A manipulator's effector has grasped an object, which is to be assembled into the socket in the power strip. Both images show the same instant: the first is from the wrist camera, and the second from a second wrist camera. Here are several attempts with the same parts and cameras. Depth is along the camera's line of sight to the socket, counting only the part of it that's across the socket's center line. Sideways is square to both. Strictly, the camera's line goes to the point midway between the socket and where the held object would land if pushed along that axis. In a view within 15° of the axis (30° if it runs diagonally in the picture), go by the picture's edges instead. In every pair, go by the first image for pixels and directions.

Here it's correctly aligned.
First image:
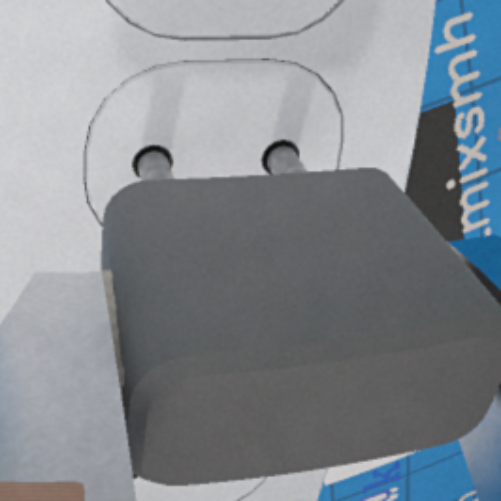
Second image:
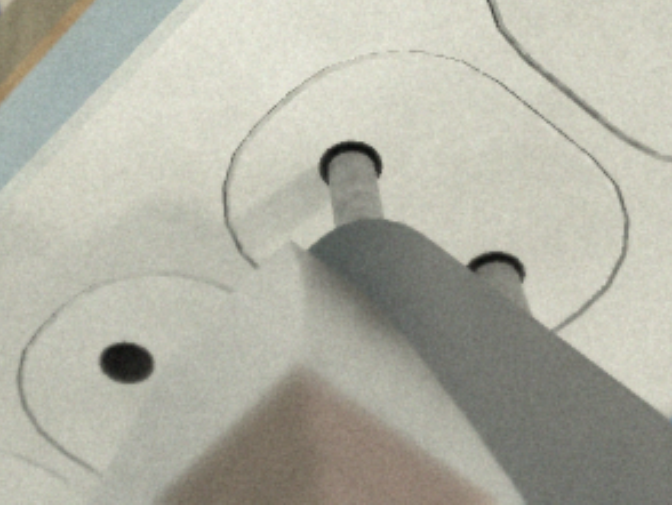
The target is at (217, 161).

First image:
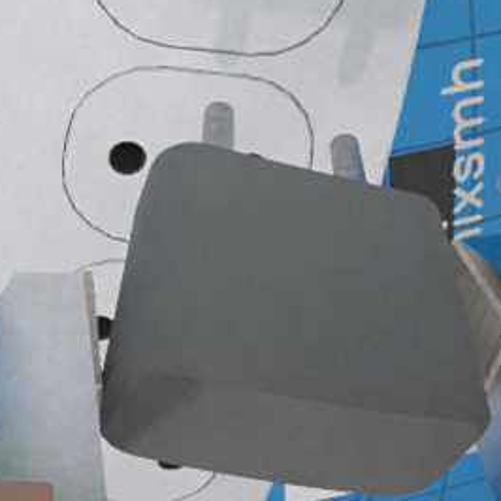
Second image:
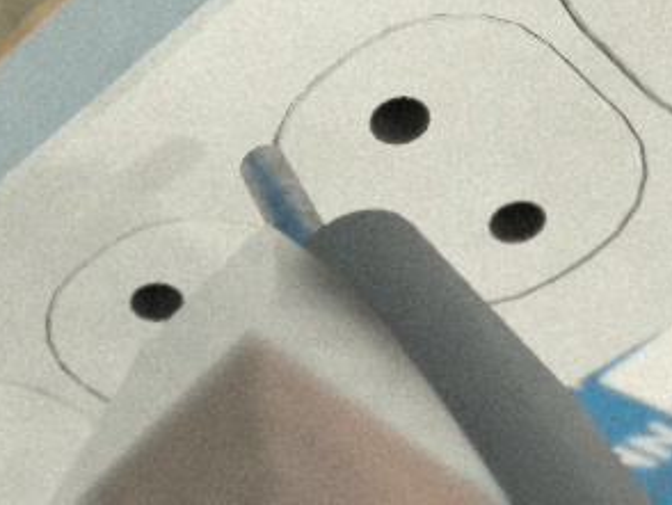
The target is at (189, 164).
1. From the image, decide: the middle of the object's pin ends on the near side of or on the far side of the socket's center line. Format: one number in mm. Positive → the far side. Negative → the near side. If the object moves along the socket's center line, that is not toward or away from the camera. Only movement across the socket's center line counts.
-5

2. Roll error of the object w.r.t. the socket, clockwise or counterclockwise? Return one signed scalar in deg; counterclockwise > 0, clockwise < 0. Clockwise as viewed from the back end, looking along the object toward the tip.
-7

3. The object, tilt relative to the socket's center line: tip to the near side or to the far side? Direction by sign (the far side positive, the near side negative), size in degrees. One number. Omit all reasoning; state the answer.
-8
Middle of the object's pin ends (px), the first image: (282, 128)

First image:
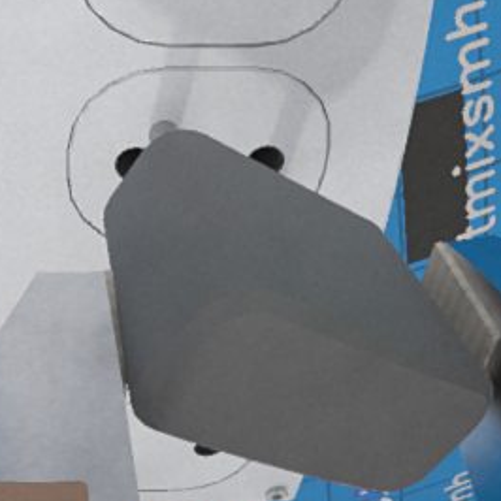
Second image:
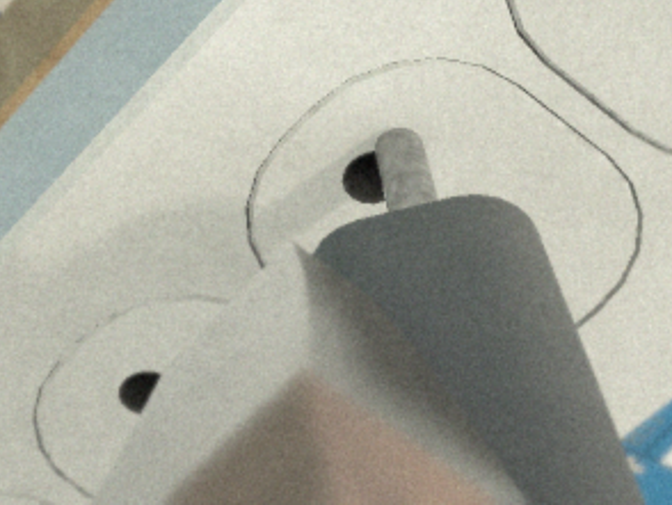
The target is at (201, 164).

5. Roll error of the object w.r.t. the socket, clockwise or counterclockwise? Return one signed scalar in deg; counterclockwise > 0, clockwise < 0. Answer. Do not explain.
-30

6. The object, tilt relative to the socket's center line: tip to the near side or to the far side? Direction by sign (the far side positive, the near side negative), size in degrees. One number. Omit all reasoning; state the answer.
4
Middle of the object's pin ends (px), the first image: (217, 161)

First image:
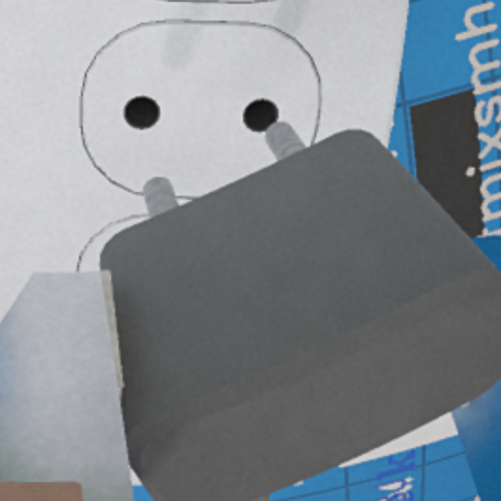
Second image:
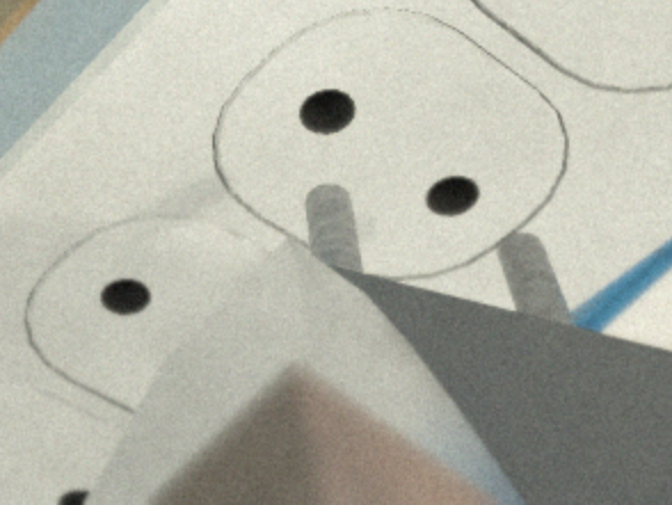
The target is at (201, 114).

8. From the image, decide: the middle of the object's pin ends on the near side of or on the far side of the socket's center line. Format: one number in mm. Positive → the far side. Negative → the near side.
2

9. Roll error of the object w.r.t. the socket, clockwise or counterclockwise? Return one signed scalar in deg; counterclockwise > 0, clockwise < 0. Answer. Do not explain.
25
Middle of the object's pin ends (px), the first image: (218, 161)

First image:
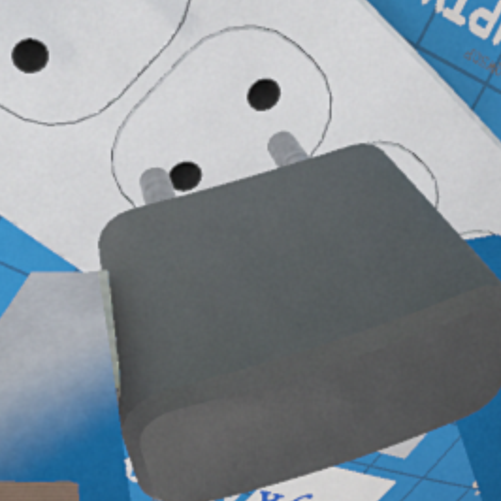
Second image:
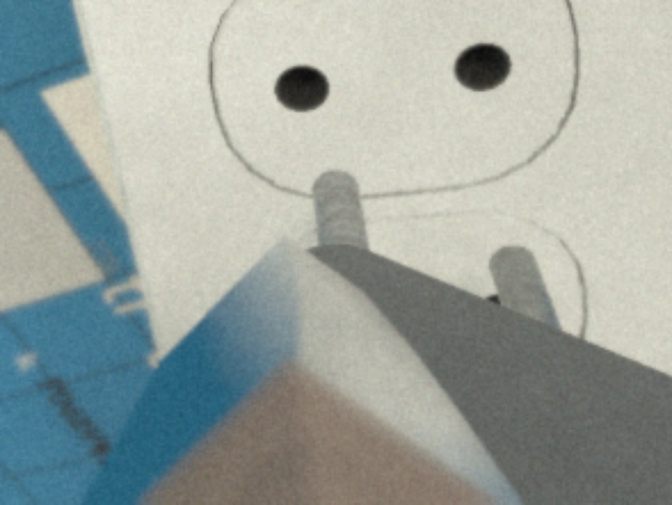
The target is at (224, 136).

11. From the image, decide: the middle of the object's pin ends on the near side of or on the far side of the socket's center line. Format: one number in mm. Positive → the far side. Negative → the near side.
-6

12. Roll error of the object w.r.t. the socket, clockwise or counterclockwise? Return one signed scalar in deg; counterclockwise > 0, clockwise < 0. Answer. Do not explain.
-35
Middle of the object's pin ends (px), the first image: (218, 161)

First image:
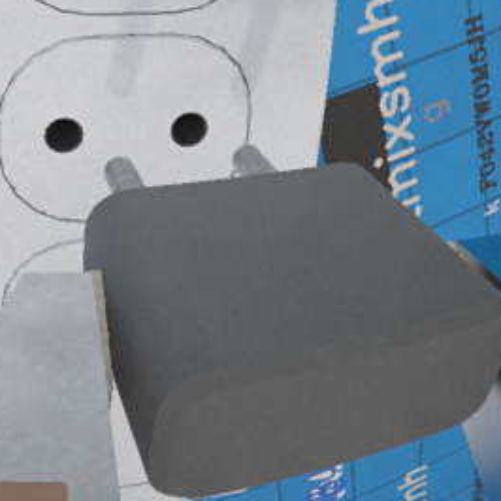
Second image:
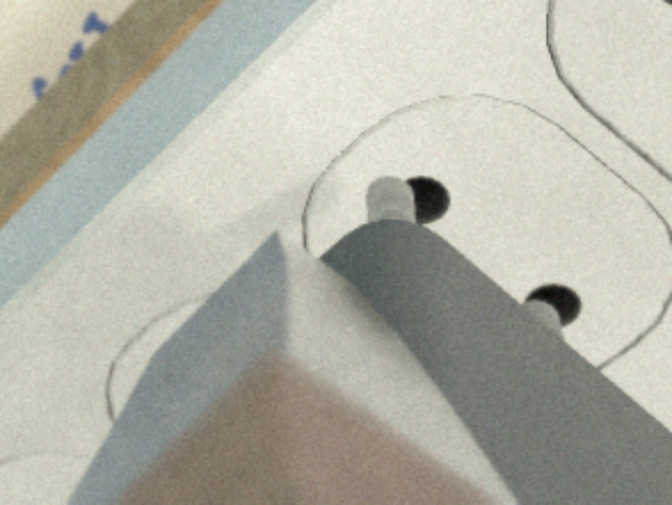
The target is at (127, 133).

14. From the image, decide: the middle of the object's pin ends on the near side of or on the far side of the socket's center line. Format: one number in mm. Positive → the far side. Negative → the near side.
4

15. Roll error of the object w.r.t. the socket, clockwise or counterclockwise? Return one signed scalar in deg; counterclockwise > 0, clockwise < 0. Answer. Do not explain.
0

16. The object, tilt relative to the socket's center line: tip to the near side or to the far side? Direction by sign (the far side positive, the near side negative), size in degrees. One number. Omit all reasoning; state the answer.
-2
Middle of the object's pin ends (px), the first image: (182, 163)
